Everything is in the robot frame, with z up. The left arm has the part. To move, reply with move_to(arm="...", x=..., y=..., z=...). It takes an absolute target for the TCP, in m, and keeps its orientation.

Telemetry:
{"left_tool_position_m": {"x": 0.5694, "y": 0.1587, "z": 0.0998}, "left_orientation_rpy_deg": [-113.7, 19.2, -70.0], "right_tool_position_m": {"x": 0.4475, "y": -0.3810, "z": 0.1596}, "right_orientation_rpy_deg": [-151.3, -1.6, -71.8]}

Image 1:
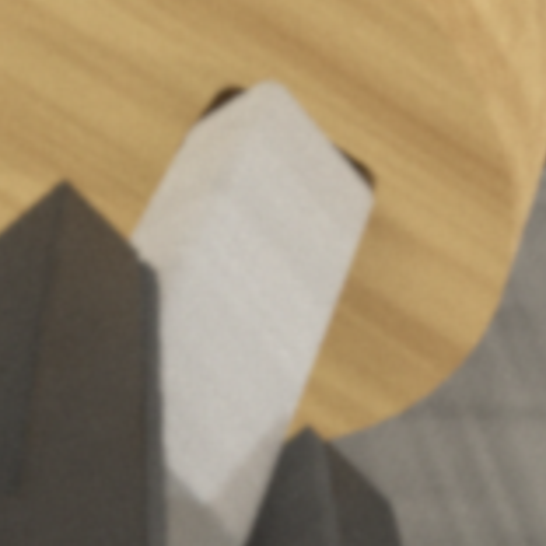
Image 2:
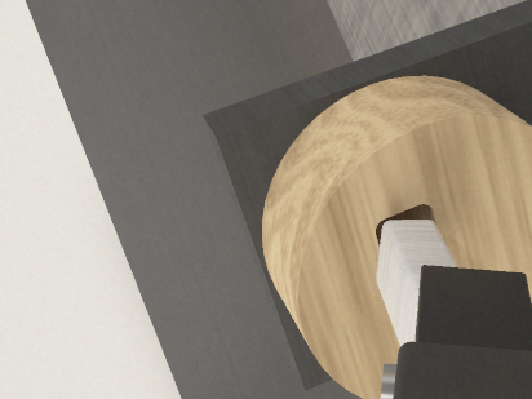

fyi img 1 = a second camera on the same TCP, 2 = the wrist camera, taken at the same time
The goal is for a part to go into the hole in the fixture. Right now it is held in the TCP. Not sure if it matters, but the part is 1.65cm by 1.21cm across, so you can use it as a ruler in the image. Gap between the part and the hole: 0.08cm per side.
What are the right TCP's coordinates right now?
{"x": 0.4475, "y": -0.3810, "z": 0.1596}
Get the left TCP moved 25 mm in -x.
move_to(arm="left", x=0.5444, y=0.1587, z=0.0998)
